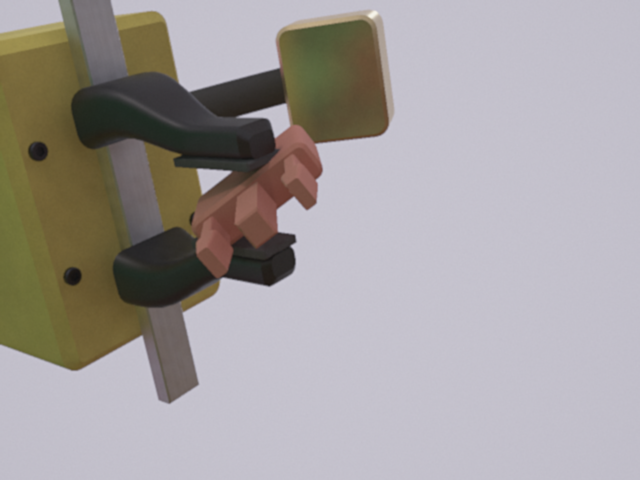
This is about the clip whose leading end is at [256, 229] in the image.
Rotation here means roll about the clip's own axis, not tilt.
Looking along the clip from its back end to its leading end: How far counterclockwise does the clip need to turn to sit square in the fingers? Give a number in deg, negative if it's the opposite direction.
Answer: 28.9

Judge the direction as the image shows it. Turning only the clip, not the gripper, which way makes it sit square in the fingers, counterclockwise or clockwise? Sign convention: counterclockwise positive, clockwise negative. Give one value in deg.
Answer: -28.9

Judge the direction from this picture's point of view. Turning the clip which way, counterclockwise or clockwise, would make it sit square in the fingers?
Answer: clockwise
